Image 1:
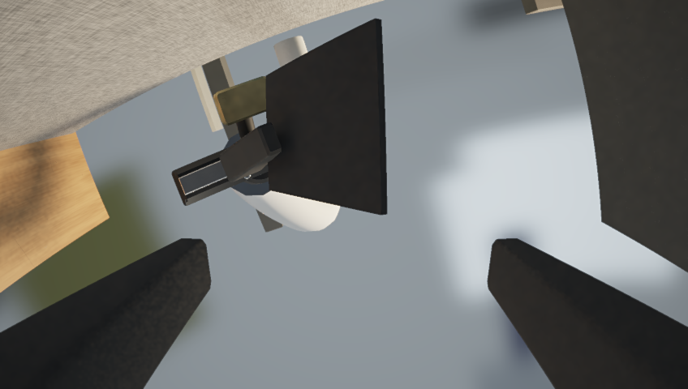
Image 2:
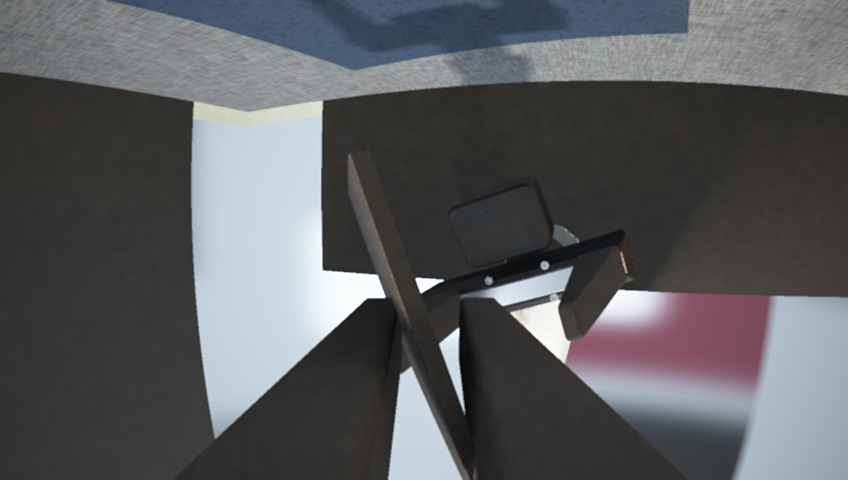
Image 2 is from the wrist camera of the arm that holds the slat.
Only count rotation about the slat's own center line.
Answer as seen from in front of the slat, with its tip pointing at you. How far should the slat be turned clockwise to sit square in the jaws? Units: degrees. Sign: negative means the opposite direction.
-19
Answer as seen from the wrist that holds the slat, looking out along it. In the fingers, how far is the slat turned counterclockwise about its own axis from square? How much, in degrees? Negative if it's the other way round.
19
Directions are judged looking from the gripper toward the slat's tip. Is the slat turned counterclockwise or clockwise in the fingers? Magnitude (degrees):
19 degrees counterclockwise
